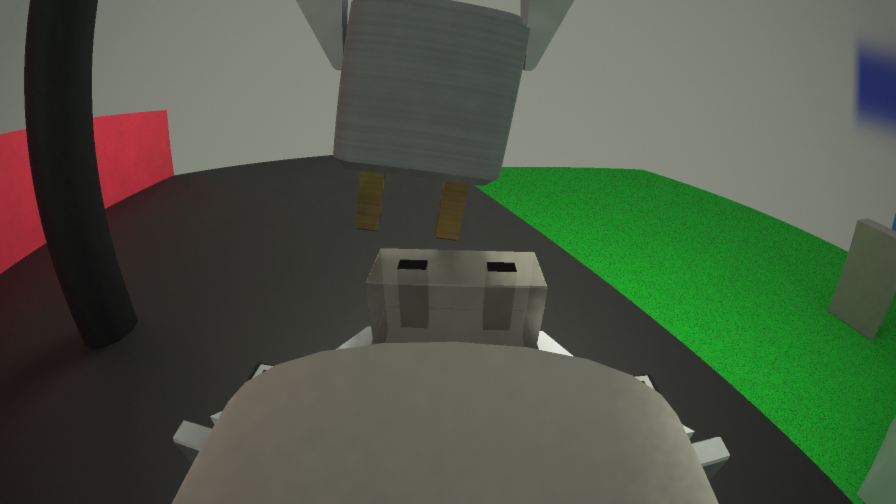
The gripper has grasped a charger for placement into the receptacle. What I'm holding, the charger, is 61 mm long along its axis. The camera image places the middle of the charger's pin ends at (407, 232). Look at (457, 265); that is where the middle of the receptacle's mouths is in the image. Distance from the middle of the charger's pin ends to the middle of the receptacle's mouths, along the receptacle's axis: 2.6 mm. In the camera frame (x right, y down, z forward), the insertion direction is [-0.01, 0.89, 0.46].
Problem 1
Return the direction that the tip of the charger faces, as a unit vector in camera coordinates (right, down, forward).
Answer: [-0.17, 0.88, 0.45]
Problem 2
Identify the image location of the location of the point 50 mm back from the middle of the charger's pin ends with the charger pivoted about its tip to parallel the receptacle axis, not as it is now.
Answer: (403, 45)
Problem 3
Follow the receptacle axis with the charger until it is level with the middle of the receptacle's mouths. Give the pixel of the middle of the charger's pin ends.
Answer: (407, 240)
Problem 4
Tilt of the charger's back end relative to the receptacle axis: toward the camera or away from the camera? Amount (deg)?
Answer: Toward, 1°
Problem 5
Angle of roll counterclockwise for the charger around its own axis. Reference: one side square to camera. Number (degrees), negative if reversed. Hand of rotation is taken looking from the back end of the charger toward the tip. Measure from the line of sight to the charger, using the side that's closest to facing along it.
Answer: 2
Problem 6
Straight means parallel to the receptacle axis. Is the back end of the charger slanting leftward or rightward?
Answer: It slants rightward.
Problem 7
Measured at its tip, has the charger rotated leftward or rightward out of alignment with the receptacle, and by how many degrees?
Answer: Leftward, 9°
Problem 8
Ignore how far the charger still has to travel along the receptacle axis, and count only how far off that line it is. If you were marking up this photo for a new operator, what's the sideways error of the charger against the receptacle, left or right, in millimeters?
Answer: Left, 13.0 mm
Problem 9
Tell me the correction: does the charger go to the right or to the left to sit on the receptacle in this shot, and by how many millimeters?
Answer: To the right, 13.0 millimeters
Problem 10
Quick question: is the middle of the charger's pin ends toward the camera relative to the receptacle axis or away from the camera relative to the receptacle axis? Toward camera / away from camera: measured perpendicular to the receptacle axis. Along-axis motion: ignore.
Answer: Away
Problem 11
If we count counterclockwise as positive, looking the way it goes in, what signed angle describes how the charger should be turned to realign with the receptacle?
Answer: -6°
